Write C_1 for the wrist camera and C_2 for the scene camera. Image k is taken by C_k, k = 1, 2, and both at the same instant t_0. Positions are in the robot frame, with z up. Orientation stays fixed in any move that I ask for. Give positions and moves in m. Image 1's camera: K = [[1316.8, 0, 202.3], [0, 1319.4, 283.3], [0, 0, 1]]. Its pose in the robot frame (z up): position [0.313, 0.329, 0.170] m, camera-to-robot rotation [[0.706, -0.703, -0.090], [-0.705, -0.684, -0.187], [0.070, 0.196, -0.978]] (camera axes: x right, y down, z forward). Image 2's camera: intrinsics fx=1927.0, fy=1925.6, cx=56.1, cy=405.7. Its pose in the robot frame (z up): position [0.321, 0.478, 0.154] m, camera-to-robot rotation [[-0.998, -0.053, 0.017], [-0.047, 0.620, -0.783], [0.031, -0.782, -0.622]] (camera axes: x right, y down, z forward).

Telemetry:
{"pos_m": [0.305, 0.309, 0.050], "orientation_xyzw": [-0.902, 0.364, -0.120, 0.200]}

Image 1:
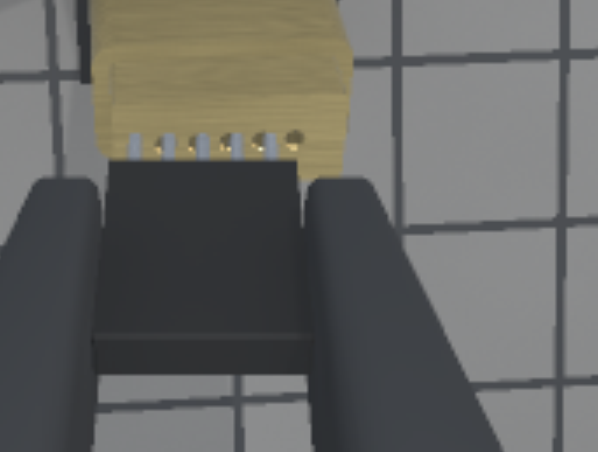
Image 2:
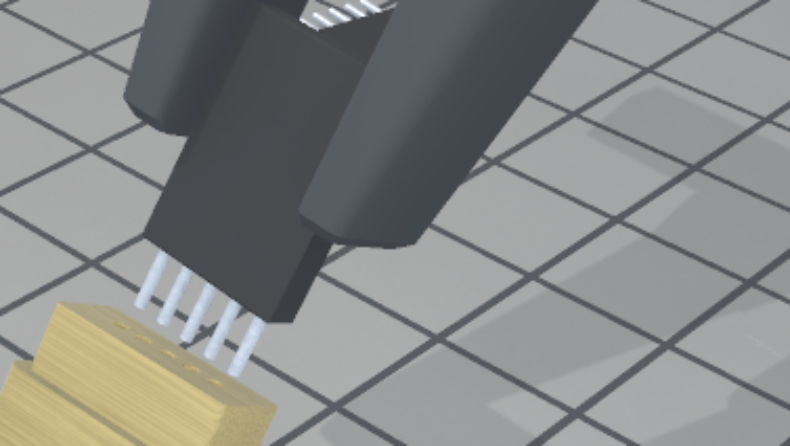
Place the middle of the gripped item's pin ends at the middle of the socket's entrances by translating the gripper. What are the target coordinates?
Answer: [0.307, 0.306, 0.046]
